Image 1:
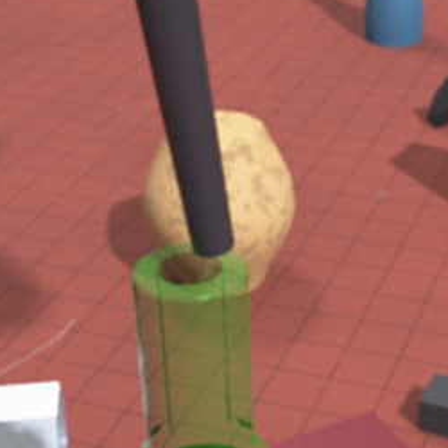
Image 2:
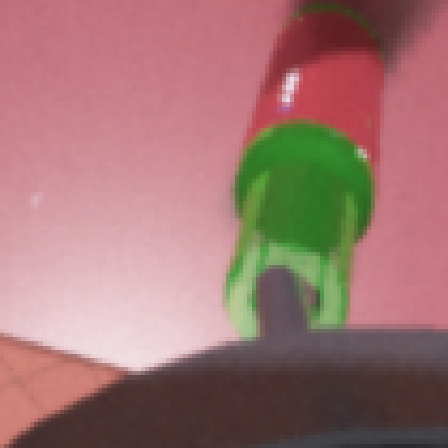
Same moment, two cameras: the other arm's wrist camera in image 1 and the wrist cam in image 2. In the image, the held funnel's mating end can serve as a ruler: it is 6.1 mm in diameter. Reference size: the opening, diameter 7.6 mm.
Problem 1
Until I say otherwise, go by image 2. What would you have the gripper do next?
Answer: Swing the held funnel's rear end 9 degrees to the left and 3 degrees away from the viewer, pivoting on its leading end. Shift the held funnel 1 mm to the right and 4 mm away from the viewer. Then guide it straight in.
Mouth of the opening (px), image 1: (189, 268)
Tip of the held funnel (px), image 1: (213, 244)
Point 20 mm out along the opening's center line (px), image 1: (178, 104)
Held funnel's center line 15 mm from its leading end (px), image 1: (190, 127)
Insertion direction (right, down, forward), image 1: [0.02, 0.85, 0.53]
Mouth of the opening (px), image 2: (286, 303)
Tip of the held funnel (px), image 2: (277, 286)
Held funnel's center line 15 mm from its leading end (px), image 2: (289, 353)
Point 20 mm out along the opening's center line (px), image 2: (269, 397)
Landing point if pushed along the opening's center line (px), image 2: (281, 267)
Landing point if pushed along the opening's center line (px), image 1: (215, 280)
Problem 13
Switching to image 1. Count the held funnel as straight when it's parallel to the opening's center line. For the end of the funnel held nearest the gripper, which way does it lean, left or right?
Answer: left
